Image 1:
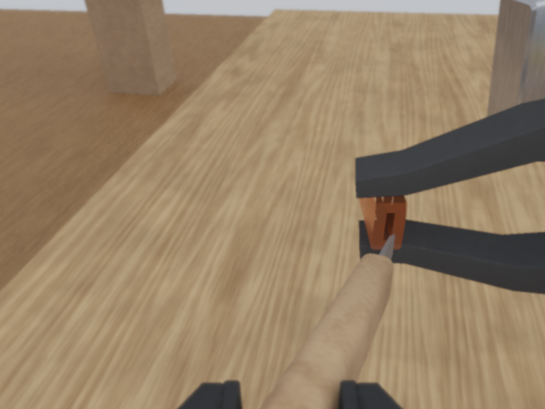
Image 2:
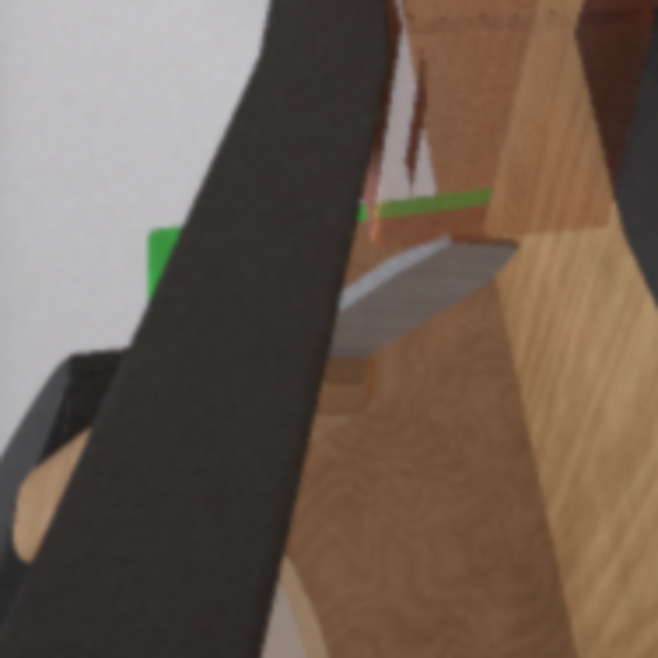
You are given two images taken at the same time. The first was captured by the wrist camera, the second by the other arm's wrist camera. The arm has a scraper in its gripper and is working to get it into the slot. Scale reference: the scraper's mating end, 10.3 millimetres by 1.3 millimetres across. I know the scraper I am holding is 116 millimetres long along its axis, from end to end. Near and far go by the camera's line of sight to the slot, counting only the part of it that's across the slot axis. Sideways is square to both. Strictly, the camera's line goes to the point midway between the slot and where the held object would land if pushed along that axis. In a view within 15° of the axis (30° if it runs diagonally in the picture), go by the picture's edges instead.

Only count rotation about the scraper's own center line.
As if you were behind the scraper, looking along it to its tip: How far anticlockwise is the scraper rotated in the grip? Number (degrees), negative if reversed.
-4
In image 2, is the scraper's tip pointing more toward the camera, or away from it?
Toward
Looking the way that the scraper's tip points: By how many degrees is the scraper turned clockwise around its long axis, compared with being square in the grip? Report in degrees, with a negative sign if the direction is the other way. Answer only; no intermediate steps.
4
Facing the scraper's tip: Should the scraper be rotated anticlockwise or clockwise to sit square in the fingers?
Clockwise
